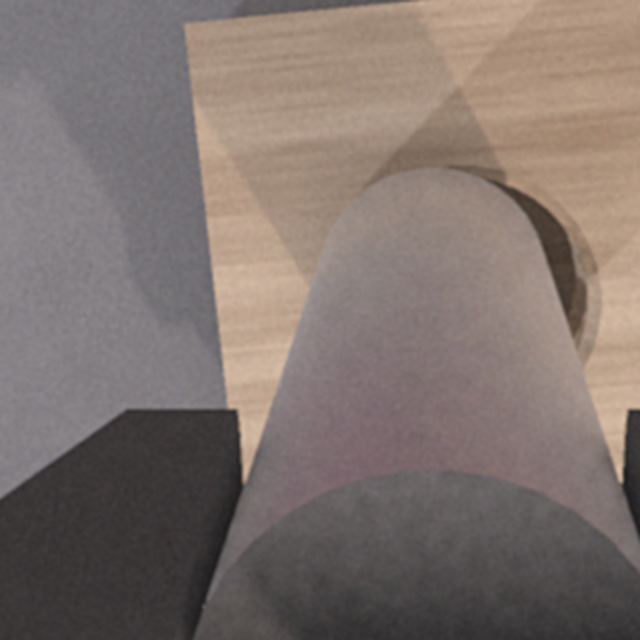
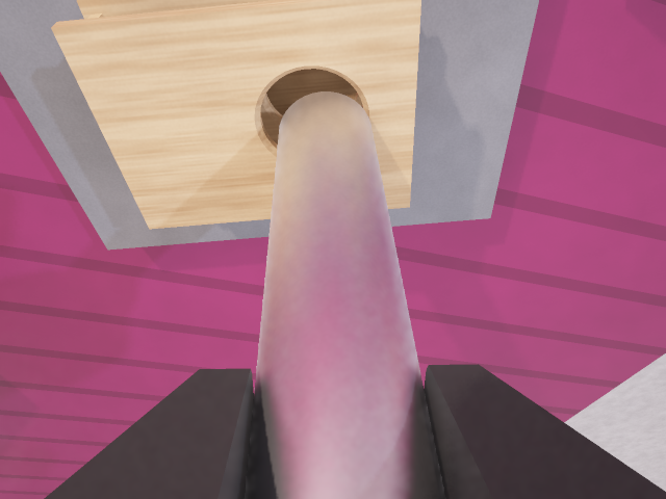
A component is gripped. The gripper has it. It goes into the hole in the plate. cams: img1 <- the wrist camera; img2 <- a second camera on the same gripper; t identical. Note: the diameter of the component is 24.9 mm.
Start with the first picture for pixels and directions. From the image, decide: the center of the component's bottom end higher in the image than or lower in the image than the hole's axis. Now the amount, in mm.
2.9 mm higher
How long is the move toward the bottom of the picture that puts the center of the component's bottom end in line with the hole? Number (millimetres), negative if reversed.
2.9
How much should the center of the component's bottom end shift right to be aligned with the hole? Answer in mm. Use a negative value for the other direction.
3.4
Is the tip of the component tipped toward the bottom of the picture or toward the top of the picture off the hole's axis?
Up
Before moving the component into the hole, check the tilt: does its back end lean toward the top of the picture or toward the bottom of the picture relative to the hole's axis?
Down
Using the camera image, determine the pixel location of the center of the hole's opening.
(463, 303)
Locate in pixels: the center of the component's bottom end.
(432, 280)
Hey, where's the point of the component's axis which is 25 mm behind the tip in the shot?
(432, 332)
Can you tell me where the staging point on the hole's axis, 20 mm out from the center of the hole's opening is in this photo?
(466, 334)
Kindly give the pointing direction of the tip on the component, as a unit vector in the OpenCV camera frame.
[0.00, -0.19, 0.98]
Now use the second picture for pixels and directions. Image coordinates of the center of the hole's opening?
(312, 121)
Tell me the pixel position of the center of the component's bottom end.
(325, 136)
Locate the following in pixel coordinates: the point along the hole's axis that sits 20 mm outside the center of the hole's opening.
(313, 166)
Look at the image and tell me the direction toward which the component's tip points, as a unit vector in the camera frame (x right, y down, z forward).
[-0.03, -0.67, 0.74]
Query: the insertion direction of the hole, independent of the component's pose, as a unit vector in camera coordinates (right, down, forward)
[-0.04, -0.72, 0.70]
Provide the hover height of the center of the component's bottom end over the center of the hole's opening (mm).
2.5
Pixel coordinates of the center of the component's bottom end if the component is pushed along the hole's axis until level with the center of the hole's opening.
(325, 130)
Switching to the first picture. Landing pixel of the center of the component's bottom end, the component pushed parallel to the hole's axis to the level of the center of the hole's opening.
(432, 277)
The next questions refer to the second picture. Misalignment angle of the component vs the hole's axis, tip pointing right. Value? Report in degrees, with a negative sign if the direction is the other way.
0
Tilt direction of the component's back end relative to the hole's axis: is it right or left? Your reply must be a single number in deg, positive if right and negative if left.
0
